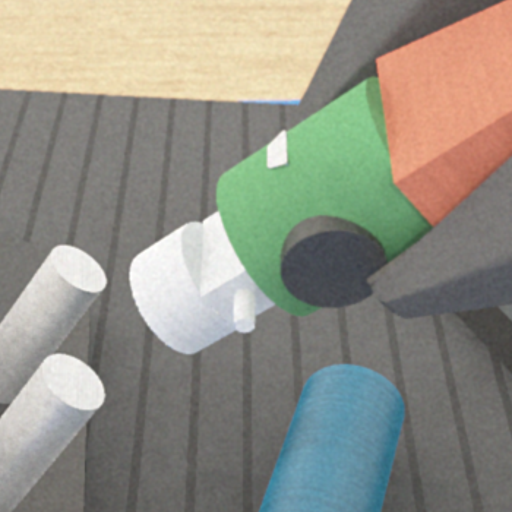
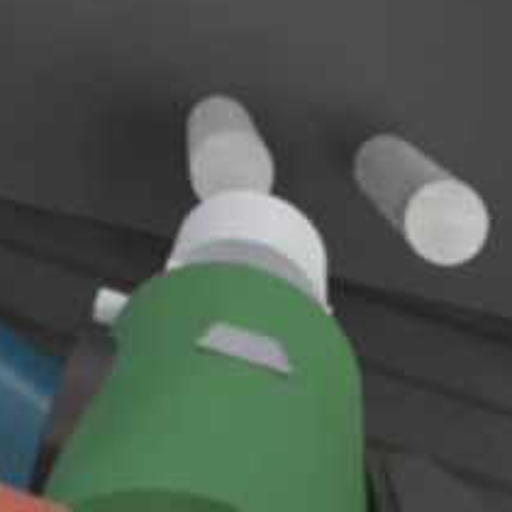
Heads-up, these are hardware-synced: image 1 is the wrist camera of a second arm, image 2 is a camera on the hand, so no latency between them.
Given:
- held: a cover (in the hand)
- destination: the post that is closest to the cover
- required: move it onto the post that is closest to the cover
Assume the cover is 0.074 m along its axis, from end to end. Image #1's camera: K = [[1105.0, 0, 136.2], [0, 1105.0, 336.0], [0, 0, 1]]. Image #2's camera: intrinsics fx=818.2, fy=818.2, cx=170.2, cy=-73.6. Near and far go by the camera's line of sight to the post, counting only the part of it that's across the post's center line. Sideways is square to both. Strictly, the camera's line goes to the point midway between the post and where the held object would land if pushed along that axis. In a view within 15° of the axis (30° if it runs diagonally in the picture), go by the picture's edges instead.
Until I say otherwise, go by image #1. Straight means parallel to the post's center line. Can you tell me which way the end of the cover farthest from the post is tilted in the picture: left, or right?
Right
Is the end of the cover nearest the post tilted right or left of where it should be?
left
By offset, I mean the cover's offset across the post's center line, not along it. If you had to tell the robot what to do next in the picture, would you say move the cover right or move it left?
I'd say move it left.
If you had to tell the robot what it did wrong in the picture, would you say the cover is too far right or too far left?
I'd say it's too far right.
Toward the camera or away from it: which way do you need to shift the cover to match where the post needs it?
Toward
